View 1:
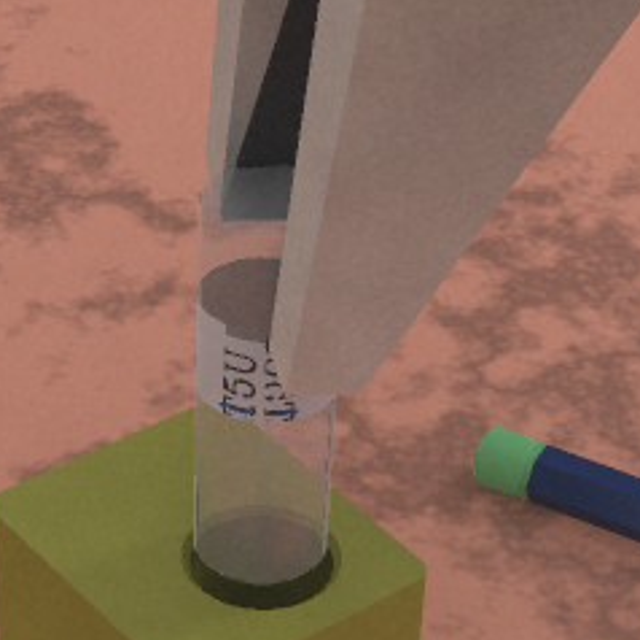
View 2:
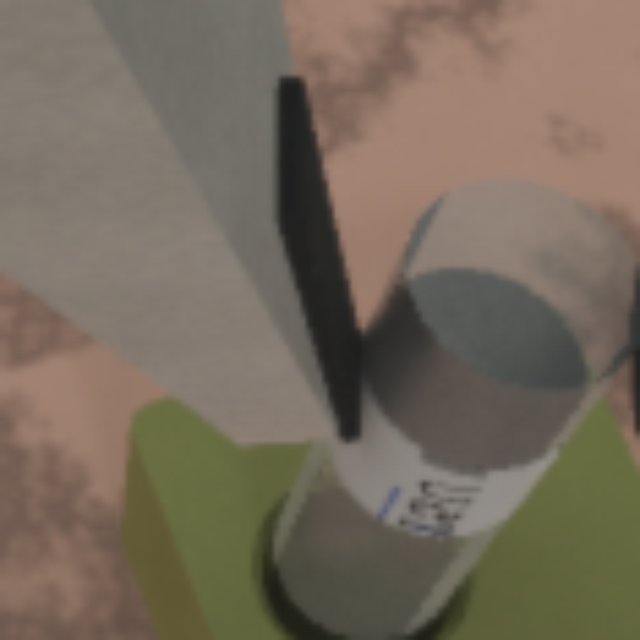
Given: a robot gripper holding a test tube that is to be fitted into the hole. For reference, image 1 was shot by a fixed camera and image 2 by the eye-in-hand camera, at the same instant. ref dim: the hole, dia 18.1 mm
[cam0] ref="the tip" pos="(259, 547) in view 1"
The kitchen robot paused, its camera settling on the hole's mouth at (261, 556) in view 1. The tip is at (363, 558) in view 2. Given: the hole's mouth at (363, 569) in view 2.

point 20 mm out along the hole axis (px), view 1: (265, 427)
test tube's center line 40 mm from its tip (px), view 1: (270, 262)
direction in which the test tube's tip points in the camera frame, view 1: [-0.05, 0.76, 0.65]
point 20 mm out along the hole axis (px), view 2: (404, 468)
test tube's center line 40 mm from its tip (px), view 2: (494, 338)
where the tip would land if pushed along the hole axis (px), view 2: (360, 565)
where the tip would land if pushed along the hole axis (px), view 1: (259, 557)
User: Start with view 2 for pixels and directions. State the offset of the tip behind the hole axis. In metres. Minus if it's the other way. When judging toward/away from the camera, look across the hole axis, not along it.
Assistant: 0.0002
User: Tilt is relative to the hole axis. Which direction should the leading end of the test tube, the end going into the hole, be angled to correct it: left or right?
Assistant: right
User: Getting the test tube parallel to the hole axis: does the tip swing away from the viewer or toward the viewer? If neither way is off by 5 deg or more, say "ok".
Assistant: ok
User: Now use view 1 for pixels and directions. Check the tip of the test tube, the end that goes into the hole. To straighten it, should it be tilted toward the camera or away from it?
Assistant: Away from it
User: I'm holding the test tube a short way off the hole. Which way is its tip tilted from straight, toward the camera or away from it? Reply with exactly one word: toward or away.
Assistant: toward
